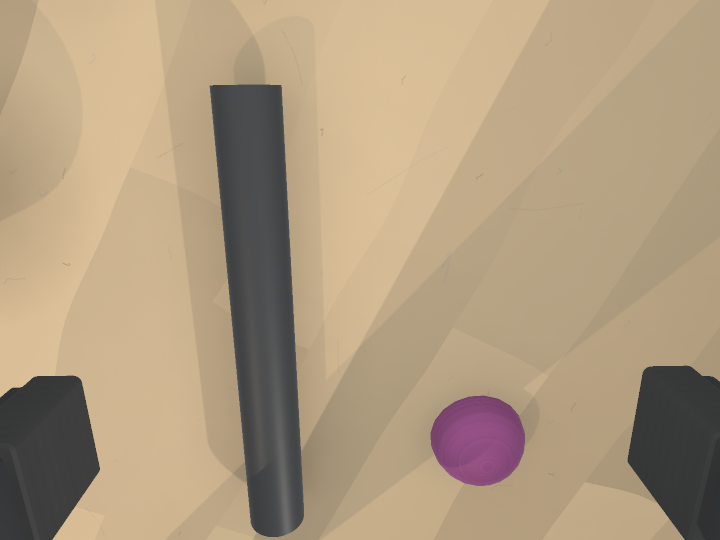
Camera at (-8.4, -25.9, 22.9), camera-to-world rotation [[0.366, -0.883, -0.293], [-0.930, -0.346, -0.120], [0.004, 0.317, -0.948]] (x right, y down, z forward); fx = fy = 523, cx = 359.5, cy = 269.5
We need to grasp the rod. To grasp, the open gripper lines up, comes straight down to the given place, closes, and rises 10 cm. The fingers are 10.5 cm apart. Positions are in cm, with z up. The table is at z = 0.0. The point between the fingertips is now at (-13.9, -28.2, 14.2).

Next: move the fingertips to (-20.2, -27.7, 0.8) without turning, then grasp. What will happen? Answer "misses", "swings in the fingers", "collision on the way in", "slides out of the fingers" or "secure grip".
secure grip

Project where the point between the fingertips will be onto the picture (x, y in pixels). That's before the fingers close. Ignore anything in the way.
(301, 356)

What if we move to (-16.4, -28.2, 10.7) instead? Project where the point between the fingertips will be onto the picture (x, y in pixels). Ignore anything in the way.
(328, 417)

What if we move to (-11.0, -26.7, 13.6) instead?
(345, 251)
